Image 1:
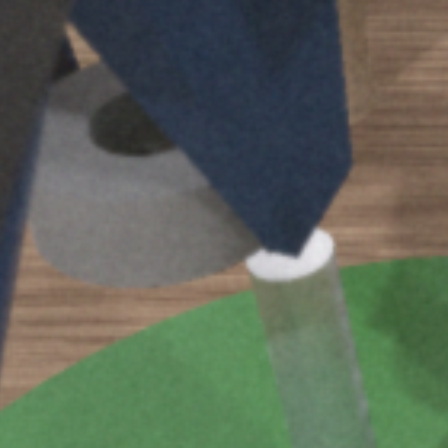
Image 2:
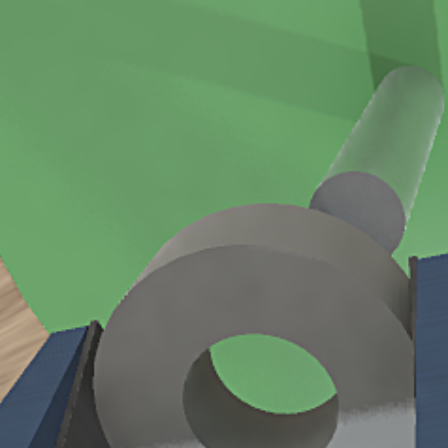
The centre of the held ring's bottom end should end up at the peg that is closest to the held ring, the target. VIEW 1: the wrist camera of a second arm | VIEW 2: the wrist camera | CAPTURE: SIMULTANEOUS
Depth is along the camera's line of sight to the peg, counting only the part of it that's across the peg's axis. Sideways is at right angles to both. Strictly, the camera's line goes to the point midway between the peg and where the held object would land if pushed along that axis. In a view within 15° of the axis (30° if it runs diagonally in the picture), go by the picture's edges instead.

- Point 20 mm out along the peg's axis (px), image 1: [262, 130]
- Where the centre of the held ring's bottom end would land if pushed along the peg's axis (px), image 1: [191, 283]
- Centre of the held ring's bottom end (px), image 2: [280, 351]
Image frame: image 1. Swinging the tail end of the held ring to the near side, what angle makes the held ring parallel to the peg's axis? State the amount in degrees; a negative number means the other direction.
-2
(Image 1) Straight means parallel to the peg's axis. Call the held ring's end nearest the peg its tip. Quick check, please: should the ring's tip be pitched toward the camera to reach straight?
Yes
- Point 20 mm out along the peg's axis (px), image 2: [327, 283]
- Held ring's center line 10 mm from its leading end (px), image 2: [266, 391]
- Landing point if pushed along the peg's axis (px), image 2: [302, 305]
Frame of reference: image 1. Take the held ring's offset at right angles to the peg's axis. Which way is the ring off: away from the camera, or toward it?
toward
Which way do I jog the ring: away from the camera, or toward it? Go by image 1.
away
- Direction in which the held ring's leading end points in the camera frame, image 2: [0.05, -0.50, 0.87]
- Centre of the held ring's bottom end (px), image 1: [170, 203]
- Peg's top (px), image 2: [356, 220]
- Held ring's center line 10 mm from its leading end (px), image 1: [158, 140]
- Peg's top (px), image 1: [290, 253]
